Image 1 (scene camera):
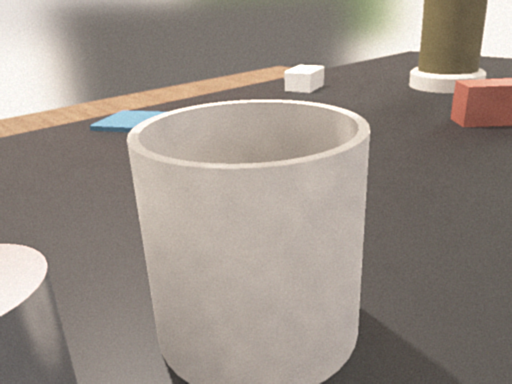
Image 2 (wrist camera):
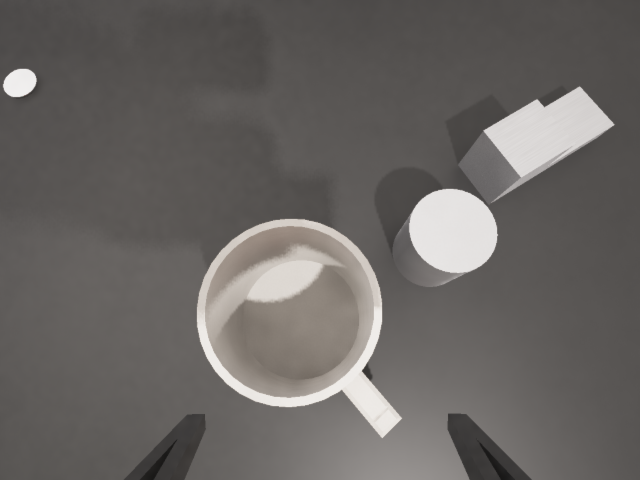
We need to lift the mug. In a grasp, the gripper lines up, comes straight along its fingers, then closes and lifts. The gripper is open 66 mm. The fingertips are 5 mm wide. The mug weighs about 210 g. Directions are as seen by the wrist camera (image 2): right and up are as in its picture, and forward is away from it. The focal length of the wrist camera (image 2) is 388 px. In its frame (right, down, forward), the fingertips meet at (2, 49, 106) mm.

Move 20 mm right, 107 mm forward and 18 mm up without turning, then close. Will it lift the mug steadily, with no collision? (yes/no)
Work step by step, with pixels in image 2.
Open fingertips: (298, 297) and (419, 297)
Their height above the table: 41 mm
Way in: clear.
The fingers overlap it by 47 mm from their tips.
Width at the pads: 6 mm
Once gripped, the pads press on it about 10° from head-on.
Weight: about 210 g
Center of mass: (304, 322)
The pads can hold that.
Answer: yes

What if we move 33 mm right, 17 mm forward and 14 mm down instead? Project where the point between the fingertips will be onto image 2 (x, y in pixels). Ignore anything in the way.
(429, 439)

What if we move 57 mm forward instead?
(324, 357)

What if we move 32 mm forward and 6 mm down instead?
(324, 396)

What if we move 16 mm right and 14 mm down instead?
(383, 471)

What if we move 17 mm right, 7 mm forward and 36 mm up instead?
(383, 286)

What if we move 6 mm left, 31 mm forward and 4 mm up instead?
(307, 369)

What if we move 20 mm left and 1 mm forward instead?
(253, 419)

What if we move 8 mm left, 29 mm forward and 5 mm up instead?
(301, 368)
